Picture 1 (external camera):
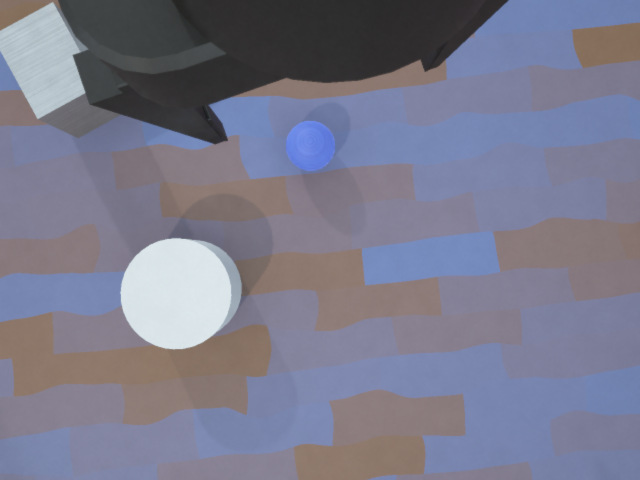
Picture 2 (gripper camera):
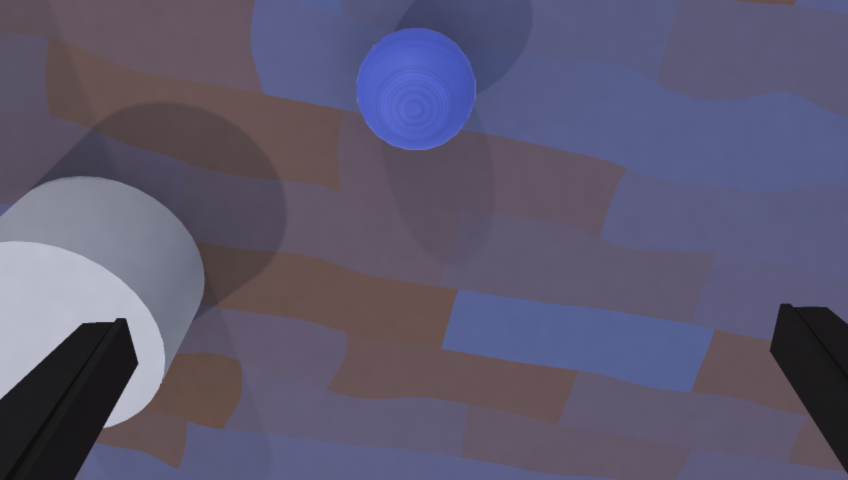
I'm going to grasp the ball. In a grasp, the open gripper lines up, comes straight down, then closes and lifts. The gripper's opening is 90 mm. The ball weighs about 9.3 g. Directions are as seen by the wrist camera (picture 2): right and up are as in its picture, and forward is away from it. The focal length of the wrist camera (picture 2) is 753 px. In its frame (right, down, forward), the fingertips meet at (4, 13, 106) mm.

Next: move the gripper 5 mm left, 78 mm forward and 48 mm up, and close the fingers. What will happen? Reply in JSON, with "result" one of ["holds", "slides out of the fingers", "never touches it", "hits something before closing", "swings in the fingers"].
{"result": "slides out of the fingers"}

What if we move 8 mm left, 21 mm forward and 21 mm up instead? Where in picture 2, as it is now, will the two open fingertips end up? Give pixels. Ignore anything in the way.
(133, 200) and (664, 186)

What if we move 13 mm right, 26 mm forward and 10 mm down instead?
(262, 374) and (778, 364)
